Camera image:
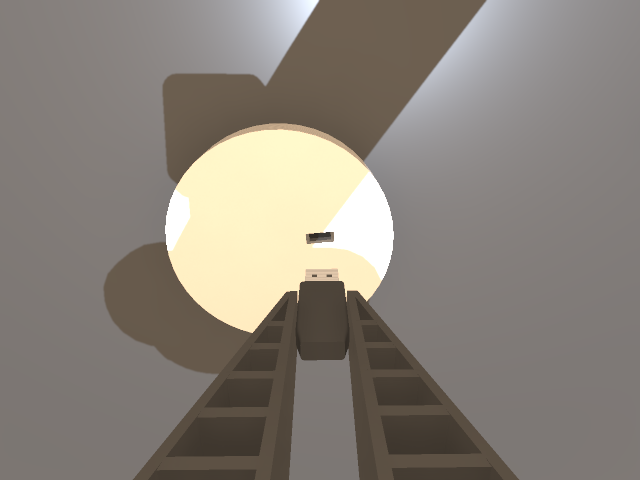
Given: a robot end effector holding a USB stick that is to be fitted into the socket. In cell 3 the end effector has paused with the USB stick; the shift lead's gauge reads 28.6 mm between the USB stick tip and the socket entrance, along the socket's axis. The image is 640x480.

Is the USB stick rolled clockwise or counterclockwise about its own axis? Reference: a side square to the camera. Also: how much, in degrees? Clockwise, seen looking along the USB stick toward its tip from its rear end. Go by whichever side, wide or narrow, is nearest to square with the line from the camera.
0°
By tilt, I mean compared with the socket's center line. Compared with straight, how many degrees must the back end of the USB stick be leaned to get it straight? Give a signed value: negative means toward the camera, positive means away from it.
+2°
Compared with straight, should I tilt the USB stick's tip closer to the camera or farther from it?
Closer to the camera.
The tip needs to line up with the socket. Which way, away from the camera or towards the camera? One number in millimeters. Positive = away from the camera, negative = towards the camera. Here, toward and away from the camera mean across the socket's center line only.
-1.9
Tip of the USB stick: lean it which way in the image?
Left
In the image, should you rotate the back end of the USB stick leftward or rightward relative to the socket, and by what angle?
Rightward, 2°
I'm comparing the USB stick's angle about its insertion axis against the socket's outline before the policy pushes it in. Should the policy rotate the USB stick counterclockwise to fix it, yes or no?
Yes.
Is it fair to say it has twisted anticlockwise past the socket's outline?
No
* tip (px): [321, 273]
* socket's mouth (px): [320, 237]
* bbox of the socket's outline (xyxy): [305, 231, 334, 244]
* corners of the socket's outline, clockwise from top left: [305, 234], [333, 231], [334, 241], [306, 244]
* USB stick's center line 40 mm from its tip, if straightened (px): [328, 343]
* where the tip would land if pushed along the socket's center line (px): [319, 242]
